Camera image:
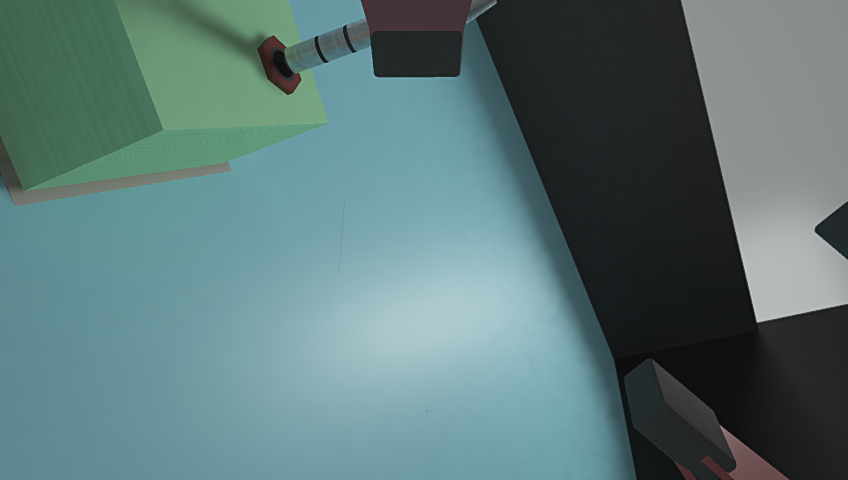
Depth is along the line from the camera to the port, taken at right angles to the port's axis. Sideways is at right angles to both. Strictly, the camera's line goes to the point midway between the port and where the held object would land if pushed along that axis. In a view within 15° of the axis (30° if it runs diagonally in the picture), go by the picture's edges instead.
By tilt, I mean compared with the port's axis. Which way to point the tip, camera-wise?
Away from the camera.
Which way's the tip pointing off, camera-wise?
Toward the camera.
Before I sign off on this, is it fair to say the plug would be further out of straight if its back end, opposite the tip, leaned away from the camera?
Yes
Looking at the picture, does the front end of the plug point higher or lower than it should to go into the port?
higher
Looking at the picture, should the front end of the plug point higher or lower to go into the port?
lower
